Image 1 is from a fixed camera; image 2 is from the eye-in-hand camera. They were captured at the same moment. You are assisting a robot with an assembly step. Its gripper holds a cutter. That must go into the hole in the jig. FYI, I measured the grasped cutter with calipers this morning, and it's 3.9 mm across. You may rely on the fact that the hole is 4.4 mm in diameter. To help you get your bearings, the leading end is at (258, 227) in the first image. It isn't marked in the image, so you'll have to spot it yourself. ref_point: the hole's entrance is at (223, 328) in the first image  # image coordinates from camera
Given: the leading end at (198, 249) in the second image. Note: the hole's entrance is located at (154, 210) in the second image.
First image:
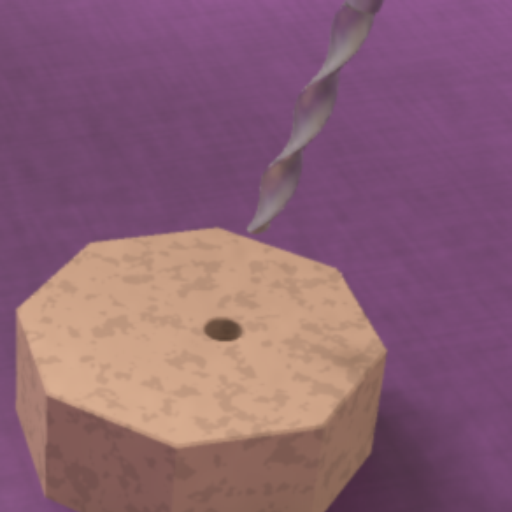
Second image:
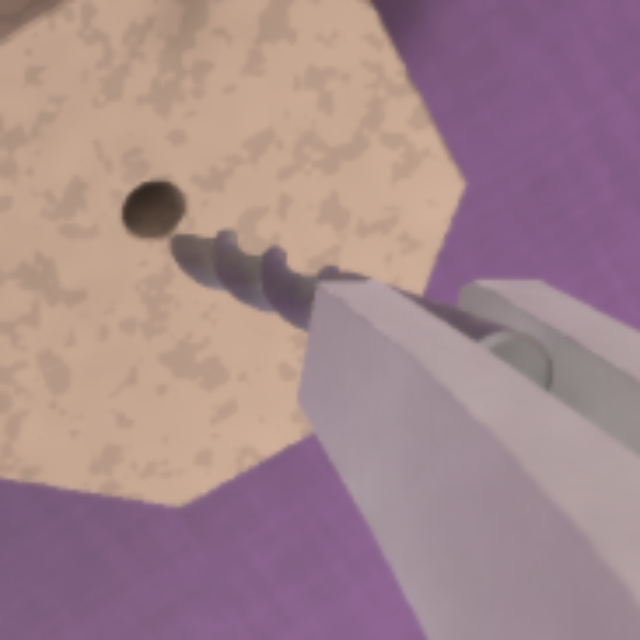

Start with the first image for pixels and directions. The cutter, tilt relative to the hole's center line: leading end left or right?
Left
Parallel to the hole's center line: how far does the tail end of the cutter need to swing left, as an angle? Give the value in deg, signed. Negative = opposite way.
16.3
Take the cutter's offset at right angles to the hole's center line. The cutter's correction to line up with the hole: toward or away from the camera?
Toward
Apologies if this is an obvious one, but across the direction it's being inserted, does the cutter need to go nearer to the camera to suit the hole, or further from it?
nearer
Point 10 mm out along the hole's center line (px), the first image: (230, 256)
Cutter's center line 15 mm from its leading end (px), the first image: (310, 113)
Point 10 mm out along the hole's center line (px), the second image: (203, 264)
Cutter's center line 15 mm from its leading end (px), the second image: (268, 277)
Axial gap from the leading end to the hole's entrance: 13.3 mm
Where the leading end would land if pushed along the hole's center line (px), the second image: (133, 177)
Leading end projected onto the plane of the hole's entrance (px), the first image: (248, 324)
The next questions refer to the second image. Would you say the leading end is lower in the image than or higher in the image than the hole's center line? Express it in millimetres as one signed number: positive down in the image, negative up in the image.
-2.4
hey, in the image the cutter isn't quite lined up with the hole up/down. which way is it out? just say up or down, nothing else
up
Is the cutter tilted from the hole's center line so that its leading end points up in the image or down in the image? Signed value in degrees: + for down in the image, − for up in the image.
15.5
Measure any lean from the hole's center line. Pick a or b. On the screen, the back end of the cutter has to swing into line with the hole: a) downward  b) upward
a
